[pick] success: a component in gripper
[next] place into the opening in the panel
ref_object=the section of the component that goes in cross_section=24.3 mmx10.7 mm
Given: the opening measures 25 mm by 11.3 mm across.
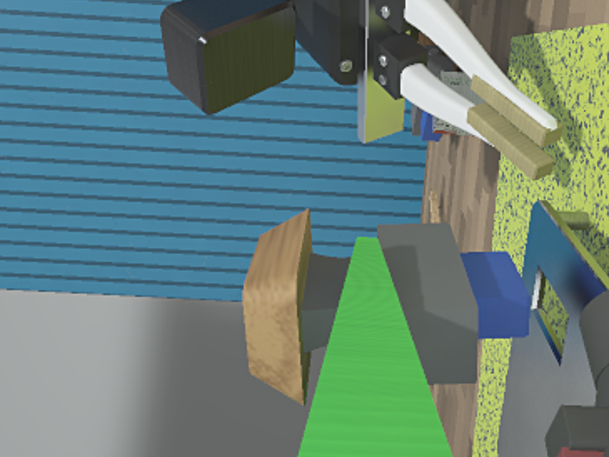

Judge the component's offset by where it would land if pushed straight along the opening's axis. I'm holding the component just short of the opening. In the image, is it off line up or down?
up
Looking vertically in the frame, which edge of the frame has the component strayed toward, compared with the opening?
The top edge
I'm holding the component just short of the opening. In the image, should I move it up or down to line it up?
down
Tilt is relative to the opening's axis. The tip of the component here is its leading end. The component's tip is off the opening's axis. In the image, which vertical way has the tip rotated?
Up
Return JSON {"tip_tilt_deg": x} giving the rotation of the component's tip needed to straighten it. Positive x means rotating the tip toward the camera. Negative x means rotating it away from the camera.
{"tip_tilt_deg": -2.8}
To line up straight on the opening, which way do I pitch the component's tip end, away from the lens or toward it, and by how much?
Away from the lens, 2.8°
